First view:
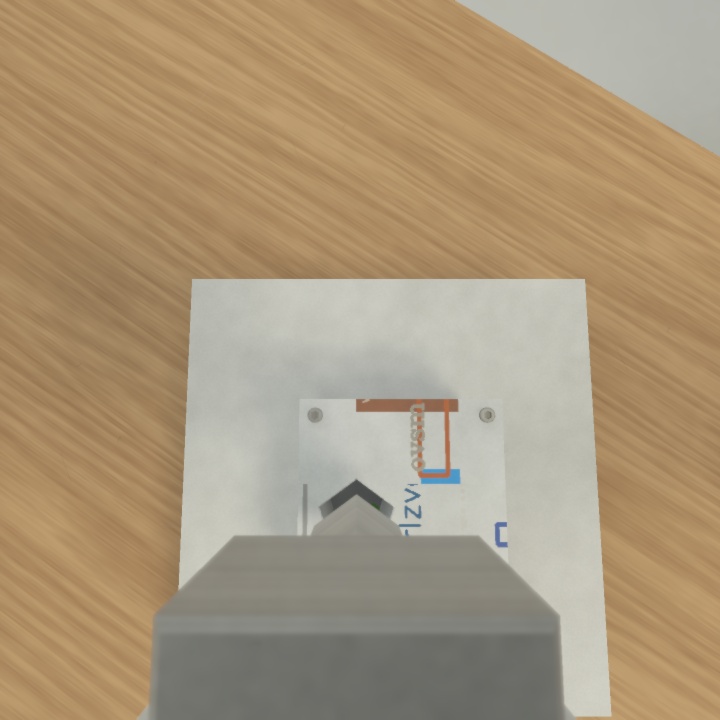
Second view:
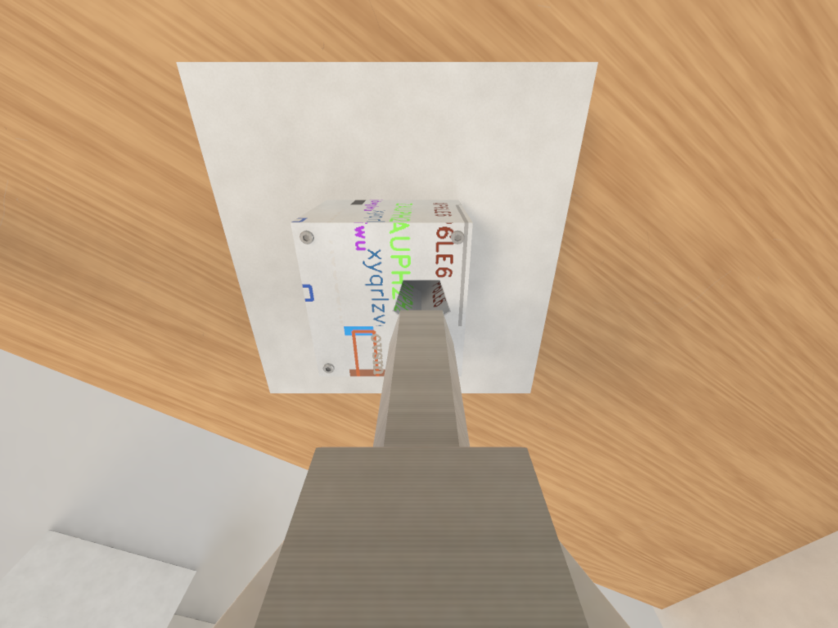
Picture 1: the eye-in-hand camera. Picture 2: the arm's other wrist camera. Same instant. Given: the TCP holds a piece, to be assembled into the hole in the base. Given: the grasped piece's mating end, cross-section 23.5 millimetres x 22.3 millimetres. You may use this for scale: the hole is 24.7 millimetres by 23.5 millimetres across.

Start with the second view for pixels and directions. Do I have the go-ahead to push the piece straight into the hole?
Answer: Yes. It's lined up and straight, so guide it straight in.
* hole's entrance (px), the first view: x=356, y=519
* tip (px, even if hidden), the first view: x=356, y=539
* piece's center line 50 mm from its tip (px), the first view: x=356, y=622
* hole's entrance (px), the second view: x=421, y=303
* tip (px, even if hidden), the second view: x=421, y=333
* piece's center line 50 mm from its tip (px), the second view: x=421, y=451
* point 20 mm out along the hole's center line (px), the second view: x=421, y=327
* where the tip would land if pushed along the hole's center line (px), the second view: x=421, y=303
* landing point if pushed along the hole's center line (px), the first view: x=356, y=519
